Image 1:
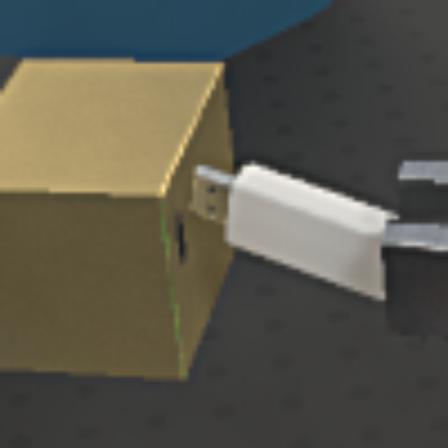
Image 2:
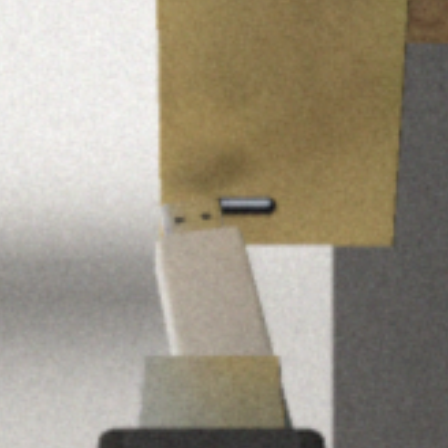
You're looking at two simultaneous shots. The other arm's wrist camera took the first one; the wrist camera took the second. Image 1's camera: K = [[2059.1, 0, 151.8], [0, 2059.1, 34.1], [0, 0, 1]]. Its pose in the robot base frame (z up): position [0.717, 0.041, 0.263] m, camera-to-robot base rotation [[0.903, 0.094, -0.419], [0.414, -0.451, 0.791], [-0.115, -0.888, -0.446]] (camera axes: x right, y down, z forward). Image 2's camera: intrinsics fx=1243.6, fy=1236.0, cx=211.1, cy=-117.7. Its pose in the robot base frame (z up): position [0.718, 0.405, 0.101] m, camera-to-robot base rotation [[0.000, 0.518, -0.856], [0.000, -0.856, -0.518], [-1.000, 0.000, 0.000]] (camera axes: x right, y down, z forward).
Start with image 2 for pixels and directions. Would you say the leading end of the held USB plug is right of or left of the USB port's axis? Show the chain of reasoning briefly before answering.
Leading end at x=188, y=205, USB port at x=245, y=206
Gap along the axis ≈ 2.7 mm
Pushed straight in, it lands at x=188, y=193
Its miss has a component of 56.0 px left
Scale that way ≈ 7.18 px/mm
Offset = 56.0 / 7.18 = 7.8 mm
Answer: left
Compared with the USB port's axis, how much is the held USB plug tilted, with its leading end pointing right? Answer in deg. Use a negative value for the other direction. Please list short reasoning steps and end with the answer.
Leading end at x=188, y=205
20 mm back along its center line: x=216, y=329
If it were straight, that would be at x=185, y=303
The difference has a component of 30.4 px right
At about 8.13 px/mm, that's 30.4 / 8.13 = 3.7 mm
Its rear end leans asin(3.7 / 20) = 11° that way, so its leading end points left
Answer: -11
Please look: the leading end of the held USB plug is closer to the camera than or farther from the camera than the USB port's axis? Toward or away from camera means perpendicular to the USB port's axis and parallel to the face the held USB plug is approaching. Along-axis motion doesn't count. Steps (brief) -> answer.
Image 2: leading end at x=188, y=205, USB port at x=245, y=206
Image 1: leading end at x=195, y=187, USB port at x=181, y=238
Let g be the gap along the axis, d the offset away from image 2's camera, and s the offset to the right in image 2
s ≈ -7.8 mm
In image 2 it looks -0.4 mm out along the axis: 0.58 g + 0.81 d + 0.03 s = -0.4
In image 1 it looks 1.9 mm out along the axis: 0.97 g - 0.21 d + 0.14 s = 1.9
Solving: g = 2.6 mm, d = -2.1 mm
Answer: closer
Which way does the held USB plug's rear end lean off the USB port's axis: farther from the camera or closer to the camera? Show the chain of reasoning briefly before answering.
Leading end at x=188, y=205
20 mm back along its center line: x=216, y=329
If it were straight, that would be at x=185, y=303
The difference has a component of 31.7 px farther from the camera
At about 6.51 px/mm, that's 31.7 / 6.51 = 4.9 mm
Its rear end leans asin(4.9 / 20) = 14° that way, so its leading end points closer to the camera
Answer: farther
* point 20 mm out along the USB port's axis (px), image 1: x=310, y=243
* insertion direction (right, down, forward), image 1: [-0.96, -0.01, 0.27]
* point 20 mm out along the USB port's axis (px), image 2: x=249, y=302
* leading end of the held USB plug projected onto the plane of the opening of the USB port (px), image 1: x=178, y=187
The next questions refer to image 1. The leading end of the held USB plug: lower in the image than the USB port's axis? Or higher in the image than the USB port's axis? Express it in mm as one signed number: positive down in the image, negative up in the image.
-7.7
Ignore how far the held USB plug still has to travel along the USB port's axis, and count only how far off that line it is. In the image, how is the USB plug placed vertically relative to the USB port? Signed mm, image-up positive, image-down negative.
+7.7 mm
